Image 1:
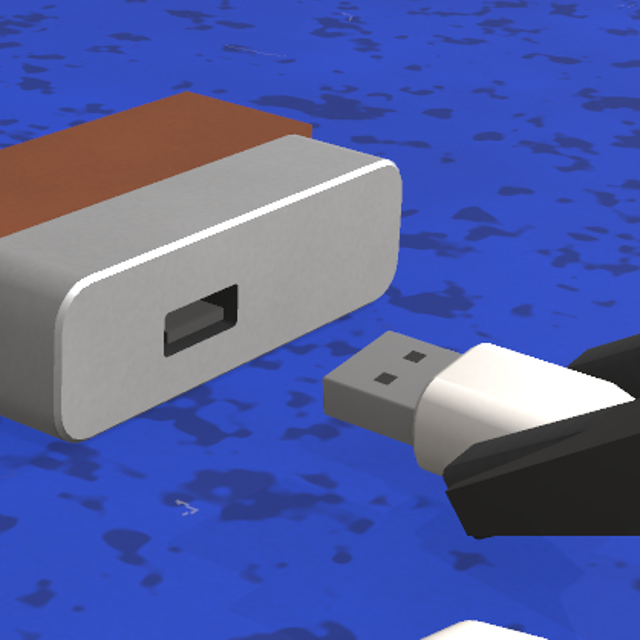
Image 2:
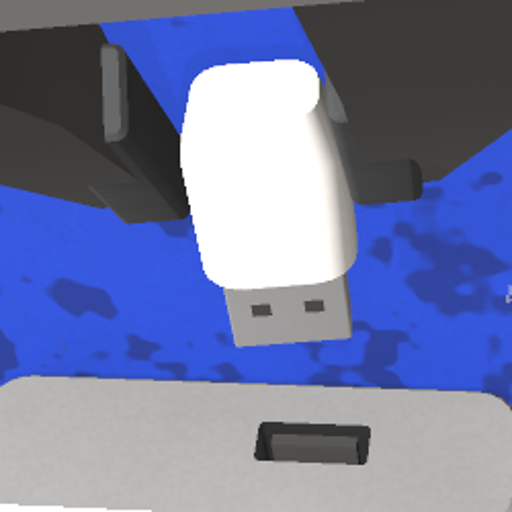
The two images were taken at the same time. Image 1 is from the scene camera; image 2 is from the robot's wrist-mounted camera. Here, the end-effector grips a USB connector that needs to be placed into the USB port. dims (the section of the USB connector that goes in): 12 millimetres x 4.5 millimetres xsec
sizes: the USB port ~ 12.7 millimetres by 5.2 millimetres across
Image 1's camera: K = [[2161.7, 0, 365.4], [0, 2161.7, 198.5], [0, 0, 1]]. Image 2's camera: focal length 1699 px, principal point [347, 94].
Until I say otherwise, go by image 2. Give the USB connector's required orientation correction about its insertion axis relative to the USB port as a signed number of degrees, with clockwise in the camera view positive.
8°
